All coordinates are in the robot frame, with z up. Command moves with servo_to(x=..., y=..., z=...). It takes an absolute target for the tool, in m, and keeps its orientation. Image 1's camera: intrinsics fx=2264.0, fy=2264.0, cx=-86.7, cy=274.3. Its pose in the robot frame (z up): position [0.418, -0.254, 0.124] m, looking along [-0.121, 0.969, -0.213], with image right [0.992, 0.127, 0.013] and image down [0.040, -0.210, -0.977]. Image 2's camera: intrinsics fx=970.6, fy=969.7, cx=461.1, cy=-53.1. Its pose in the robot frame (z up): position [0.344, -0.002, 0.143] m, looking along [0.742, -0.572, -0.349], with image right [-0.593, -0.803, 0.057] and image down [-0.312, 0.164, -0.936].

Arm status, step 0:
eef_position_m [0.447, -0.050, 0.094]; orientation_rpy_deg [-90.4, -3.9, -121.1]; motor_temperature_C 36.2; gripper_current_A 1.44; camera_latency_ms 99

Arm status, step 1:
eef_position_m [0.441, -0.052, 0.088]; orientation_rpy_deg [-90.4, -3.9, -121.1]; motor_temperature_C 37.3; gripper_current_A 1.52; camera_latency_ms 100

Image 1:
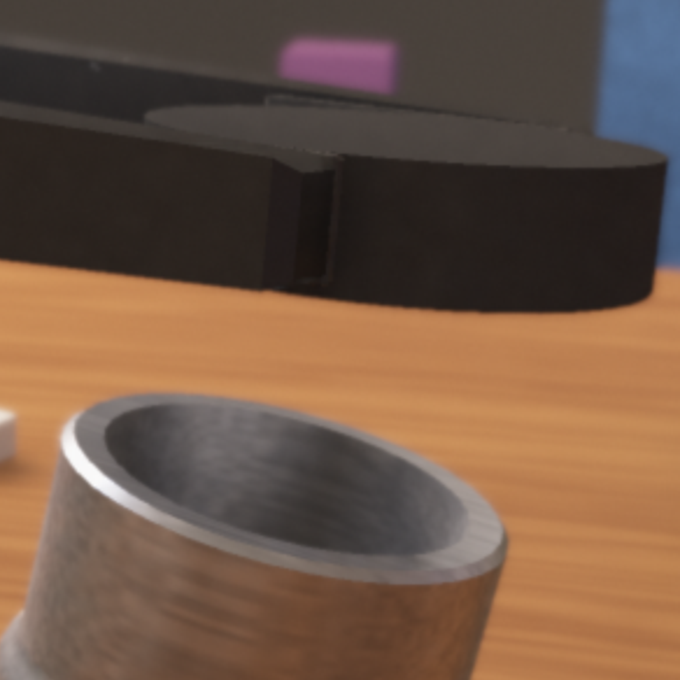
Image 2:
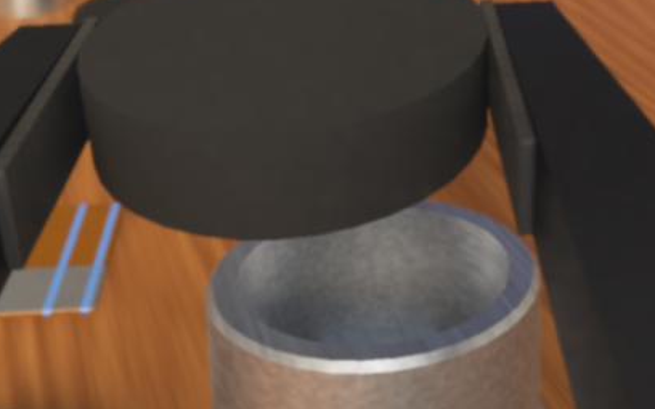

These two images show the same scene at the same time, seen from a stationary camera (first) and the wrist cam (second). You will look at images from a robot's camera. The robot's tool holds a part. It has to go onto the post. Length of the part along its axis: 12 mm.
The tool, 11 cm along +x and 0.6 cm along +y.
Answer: servo_to(x=0.551, y=-0.046, z=0.088)

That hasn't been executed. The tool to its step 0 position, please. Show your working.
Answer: Now at [0.441, -0.052, 0.088]
Move by [0.006, 0.002, 0.006]
x: 0.441 + 0.006 = 0.447
y: -0.052 + 0.002 = -0.050
z: 0.088 + 0.006 = 0.094
Answer: servo_to(x=0.447, y=-0.050, z=0.094)

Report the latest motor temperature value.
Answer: 37.3 C
